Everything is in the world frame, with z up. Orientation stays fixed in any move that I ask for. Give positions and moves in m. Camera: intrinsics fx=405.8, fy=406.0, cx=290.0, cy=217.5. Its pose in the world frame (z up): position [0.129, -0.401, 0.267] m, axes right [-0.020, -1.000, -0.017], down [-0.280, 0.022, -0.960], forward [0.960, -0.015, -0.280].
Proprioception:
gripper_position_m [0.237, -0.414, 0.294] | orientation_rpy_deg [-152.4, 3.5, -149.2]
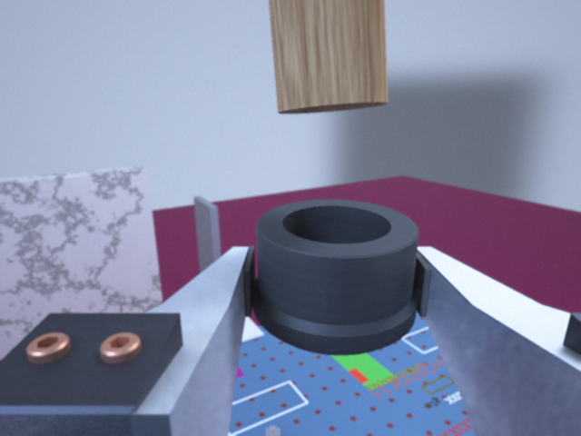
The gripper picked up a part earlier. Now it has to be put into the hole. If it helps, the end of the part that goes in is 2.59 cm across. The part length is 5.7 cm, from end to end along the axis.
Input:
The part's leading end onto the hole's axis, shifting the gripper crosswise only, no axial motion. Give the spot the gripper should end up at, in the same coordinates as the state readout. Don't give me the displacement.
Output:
[0.230, -0.415, 0.294]
